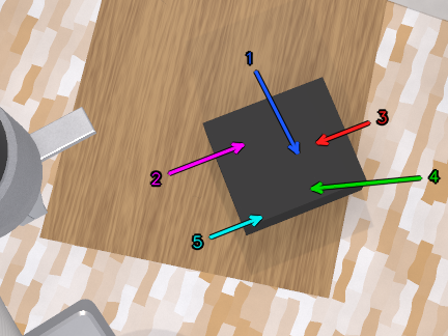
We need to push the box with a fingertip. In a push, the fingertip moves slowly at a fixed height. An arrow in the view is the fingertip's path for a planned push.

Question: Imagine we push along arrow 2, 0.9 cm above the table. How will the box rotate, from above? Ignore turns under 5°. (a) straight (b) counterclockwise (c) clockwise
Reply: c
